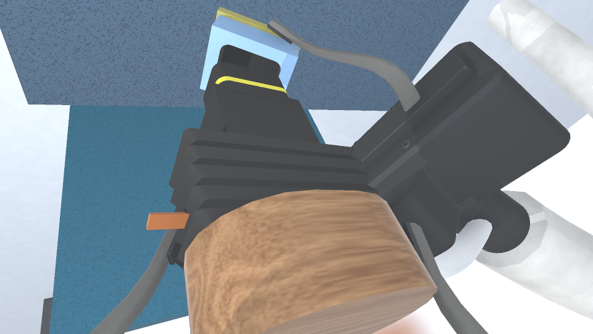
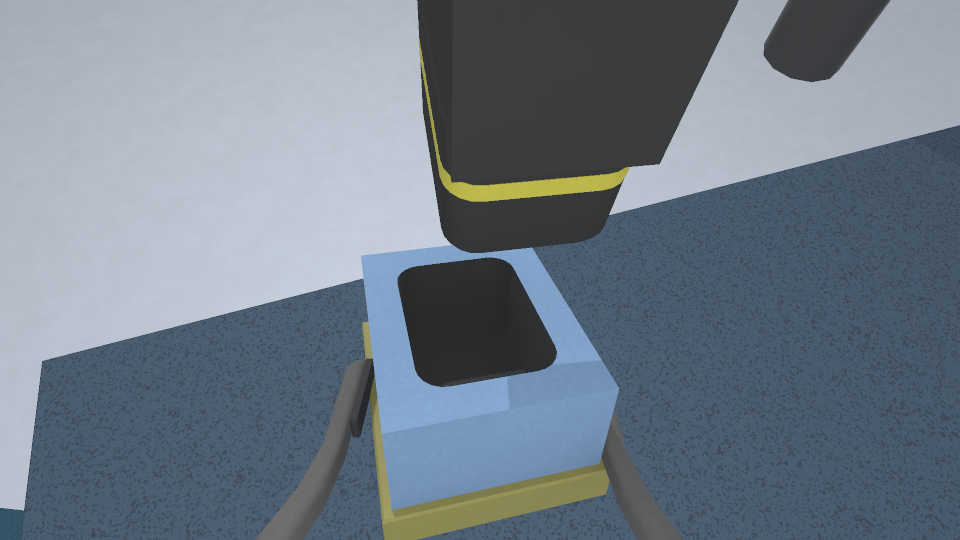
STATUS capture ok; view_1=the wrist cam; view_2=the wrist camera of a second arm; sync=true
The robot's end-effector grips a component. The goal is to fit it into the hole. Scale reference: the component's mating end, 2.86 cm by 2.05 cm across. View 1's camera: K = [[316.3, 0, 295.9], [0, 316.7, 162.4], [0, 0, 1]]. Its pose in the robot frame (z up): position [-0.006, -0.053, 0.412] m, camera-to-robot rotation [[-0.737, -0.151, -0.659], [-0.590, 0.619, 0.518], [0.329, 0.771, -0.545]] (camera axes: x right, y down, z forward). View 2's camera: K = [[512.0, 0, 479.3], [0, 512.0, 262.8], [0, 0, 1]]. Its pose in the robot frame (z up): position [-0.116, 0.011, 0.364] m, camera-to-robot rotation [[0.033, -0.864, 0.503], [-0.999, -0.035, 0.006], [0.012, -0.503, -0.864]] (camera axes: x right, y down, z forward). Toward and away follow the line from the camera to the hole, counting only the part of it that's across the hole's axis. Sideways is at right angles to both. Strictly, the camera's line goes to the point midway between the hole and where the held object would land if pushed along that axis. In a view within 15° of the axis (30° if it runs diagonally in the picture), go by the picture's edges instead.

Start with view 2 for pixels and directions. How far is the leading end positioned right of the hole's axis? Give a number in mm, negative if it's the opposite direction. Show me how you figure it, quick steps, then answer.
Leading end at (507, 166), hole at (470, 311)
Gap along the axis ≈ 24.7 mm
Pushed straight in, it lands at (498, 307)
Its miss has a component of 27.9 px right
Scale that way ≈ 6.19 px/mm
Offset = 27.9 / 6.19 = 4.5 mm
So: 4.5
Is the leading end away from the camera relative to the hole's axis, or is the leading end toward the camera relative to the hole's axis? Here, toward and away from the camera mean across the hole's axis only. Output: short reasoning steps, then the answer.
View 2: leading end at (507, 166), hole at (470, 311)
View 1: leading end at (241, 88), hole at (247, 73)
Let g be the gap along the axis, d the offset away from view 2's camera, and s the offset to the right in view 2
s ≈ 4.5 mm
In view 2 it looks 19.7 mm out along the axis: 0.77 g + 0.64 d - 0.02 s = 19.7
In view 1 it looks -0.2 mm across the axis (right is positive): -0.97 d + 0.25 s = -0.2
Solving: g = 24.6 mm, d = 1.4 mm
So: away
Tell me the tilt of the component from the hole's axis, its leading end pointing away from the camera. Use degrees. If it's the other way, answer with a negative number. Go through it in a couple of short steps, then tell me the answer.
If it were straight, the component would be seen about 66° from end-on
It's seen about 45° from end-on
Its back end leans 66 - 45 = 21° toward the camera, so its leading end points away from the camera
So: 21
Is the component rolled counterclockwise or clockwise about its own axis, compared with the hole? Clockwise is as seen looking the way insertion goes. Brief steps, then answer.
Across its leading end, its midline runs from (435, 172) to (576, 160)
Matched to the hole, that would run from (436, 176) to (574, 156)
So it's rolled about 4° clockwise
So: clockwise
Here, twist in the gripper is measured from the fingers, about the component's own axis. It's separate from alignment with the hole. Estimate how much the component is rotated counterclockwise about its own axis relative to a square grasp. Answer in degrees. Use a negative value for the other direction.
-25
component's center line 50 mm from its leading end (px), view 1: (274, 182)
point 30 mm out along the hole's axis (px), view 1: (237, 104)
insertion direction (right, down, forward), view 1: [0.02, -0.63, 0.77]
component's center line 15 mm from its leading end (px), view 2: (520, 70)
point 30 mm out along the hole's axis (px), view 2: (474, 130)
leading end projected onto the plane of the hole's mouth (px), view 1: (249, 64)
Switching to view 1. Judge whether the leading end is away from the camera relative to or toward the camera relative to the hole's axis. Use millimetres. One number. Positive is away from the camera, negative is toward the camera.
-4.7
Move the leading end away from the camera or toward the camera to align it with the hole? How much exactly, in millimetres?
away, 4.7 mm
